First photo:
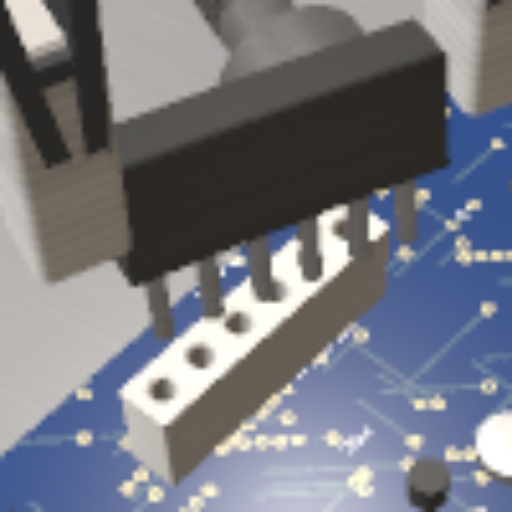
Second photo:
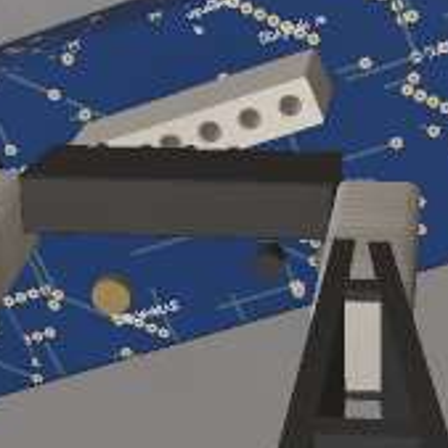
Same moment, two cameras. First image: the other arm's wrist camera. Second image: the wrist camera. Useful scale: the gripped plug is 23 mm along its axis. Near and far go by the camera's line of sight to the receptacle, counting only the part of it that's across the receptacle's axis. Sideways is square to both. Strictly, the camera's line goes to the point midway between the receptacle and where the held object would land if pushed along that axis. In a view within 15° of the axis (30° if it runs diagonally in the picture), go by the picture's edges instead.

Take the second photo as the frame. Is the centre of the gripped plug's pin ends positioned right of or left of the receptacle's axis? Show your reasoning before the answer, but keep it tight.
Leading end at (212, 153), receptacle at (191, 139)
Gap along the axis ≈ 2.3 mm
Pushed straight in, it lands at (216, 146)
Its miss has a component of 25.2 px right
Scale that way ≈ 8.66 px/mm
Offset = 25.2 / 8.66 = 2.9 mm
So: right

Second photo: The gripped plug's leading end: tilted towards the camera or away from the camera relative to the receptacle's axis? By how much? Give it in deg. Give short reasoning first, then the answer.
If it were straight, the gripped plug would be seen about 25° from end-on
It's seen about 17° from end-on
Its rear end leans 25 - 17 = 8° towards the camera, so its leading end points away from the camera
So: away, 8°

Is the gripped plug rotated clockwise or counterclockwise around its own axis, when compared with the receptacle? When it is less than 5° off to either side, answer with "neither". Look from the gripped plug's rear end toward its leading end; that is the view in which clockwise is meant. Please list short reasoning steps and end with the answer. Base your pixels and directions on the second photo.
Across its leading end, its midline runs from (97, 150) to (328, 156)
Matched to the receptacle, that would run from (106, 189) to (320, 116)
So it's rolled about 21° clockwise
So: clockwise
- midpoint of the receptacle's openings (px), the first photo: (258, 305)
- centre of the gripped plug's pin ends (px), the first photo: (288, 284)
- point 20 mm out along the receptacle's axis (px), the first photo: (247, 165)
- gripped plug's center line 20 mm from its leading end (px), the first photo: (270, 117)
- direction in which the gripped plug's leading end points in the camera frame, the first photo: [0.07, 0.56, 0.82]
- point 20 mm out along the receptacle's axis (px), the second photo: (155, 210)
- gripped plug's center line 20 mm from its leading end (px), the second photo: (182, 200)
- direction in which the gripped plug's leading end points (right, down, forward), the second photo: [0.01, -0.32, 0.95]
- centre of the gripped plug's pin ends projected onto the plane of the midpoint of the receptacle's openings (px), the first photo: (288, 299)

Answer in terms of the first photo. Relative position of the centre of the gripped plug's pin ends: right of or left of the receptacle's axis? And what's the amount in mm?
right, 2.9 mm

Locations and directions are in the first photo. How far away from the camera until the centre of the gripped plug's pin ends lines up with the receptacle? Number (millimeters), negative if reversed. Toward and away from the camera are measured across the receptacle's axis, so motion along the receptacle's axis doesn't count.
-0.5

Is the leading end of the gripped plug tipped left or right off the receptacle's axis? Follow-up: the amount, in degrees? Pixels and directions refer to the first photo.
right, 2°
